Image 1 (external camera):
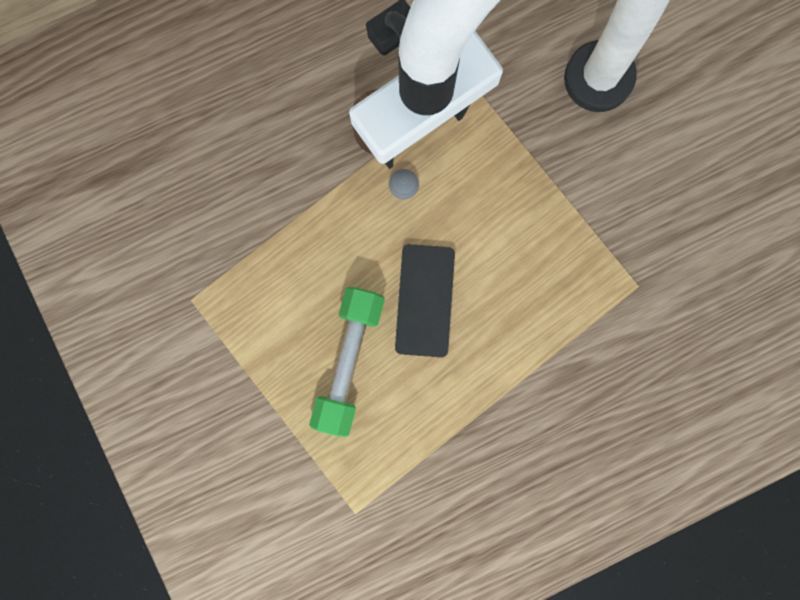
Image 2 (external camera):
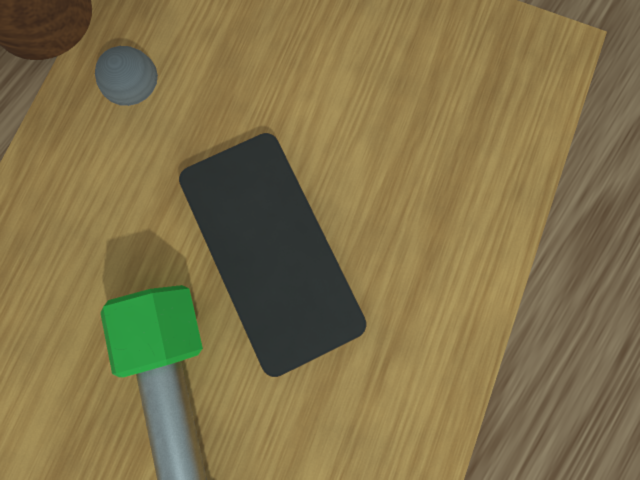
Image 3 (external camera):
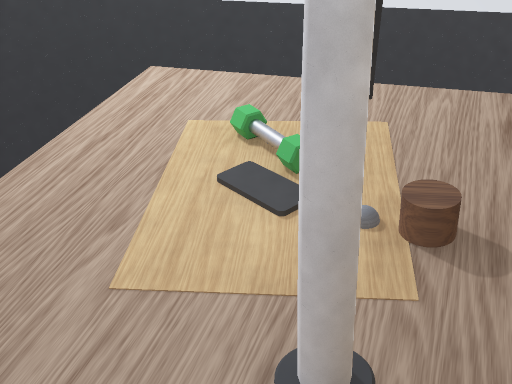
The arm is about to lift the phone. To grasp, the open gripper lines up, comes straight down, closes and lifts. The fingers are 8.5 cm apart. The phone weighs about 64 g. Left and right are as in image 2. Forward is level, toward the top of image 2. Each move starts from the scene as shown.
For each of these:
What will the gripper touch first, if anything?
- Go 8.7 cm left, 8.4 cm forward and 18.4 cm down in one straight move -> The wooden cylinder
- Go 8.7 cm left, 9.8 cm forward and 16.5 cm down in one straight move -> The wooden cylinder
